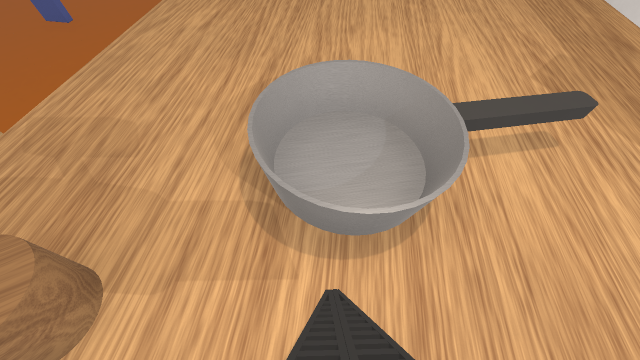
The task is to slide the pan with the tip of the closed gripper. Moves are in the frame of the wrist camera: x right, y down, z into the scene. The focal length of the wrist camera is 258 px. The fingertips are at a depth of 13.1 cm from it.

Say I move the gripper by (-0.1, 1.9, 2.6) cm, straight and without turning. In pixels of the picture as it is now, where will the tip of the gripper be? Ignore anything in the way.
(329, 306)

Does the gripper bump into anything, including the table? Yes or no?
No
